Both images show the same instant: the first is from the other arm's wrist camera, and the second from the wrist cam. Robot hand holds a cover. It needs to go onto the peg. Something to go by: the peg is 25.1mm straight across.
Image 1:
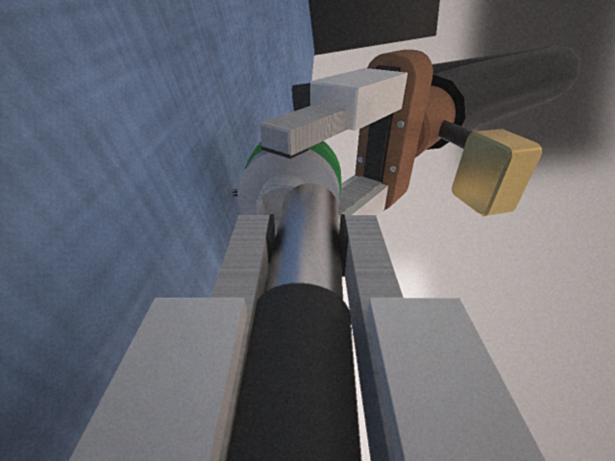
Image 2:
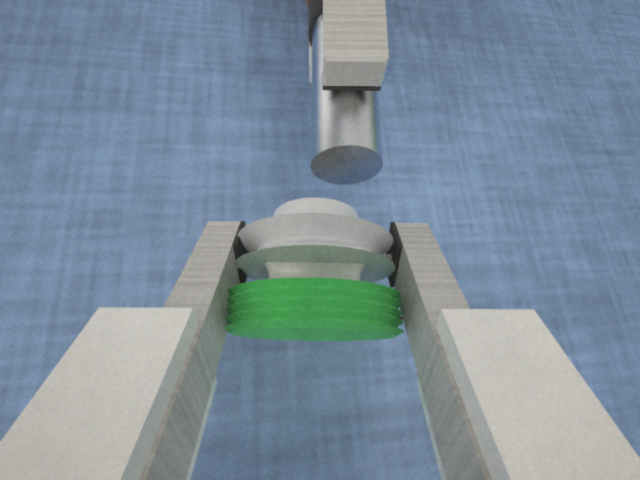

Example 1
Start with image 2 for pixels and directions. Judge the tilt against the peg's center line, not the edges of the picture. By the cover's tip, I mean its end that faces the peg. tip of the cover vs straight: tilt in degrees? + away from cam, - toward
+1.8°
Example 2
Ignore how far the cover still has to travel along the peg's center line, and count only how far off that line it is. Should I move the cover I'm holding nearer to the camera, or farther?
I should move it nearer.
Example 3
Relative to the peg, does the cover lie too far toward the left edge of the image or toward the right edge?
It lies too far toward the left edge.
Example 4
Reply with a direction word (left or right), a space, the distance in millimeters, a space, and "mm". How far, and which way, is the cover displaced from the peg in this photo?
left 11 mm
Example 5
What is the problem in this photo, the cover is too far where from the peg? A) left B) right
A
